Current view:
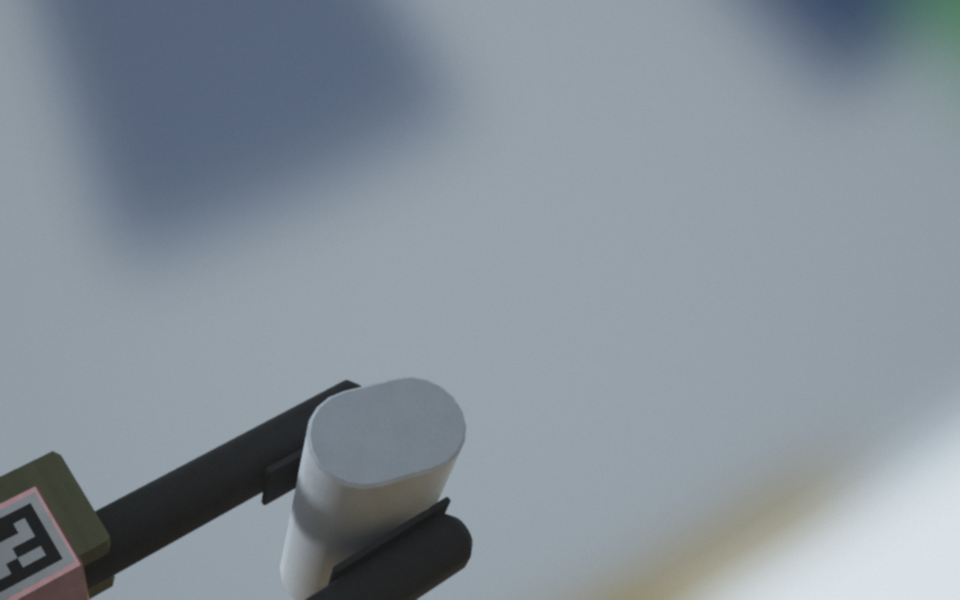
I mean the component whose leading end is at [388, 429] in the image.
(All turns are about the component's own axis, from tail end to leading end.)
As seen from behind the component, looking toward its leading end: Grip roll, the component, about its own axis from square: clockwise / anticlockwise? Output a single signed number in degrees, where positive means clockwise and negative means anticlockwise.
-14.9

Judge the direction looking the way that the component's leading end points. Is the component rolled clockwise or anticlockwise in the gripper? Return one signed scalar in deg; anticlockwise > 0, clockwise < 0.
14.9
